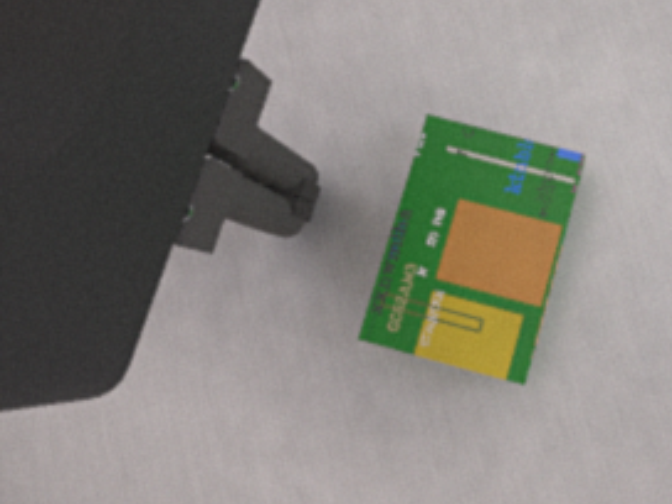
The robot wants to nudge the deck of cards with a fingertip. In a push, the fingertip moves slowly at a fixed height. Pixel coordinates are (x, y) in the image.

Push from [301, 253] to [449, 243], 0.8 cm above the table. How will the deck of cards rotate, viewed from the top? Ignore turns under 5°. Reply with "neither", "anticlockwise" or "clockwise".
neither
